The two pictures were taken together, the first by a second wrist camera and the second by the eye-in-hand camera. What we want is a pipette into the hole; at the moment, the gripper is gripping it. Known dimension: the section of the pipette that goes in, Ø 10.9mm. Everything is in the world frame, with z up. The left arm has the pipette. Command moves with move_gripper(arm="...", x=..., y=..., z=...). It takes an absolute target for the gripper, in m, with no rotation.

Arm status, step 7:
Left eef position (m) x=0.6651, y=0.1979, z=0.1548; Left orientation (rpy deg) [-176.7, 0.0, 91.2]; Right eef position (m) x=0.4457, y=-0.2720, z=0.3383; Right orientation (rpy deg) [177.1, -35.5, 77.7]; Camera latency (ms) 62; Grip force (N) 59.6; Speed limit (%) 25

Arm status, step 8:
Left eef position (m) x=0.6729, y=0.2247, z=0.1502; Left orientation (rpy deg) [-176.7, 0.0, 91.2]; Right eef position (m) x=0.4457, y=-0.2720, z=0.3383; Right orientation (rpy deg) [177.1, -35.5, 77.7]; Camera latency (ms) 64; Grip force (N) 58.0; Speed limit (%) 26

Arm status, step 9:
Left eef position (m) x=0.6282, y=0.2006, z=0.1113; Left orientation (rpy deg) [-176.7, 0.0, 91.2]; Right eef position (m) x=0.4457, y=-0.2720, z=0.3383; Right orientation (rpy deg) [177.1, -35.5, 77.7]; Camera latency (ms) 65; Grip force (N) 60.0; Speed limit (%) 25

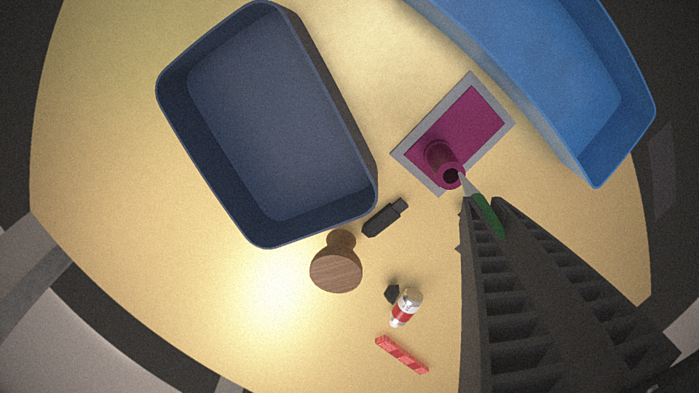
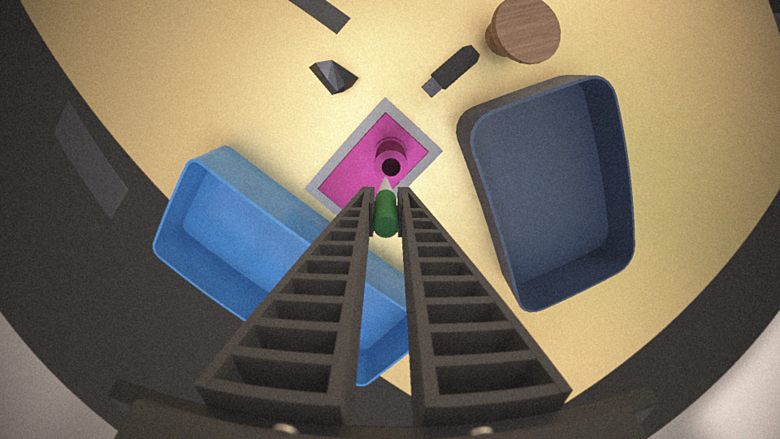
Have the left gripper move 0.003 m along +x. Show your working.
Now at x=0.6282, y=0.2006, z=0.1113
Move by x=0.0030, y=0.0000, z=0.0000
x: 0.6282 + 0.0030 = 0.6312
y: 0.2006 + 0.0000 = 0.2006
z: 0.1113 + 0.0000 = 0.1113
Answer: move_gripper(arm="left", x=0.6312, y=0.2006, z=0.1113)
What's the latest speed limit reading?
25%
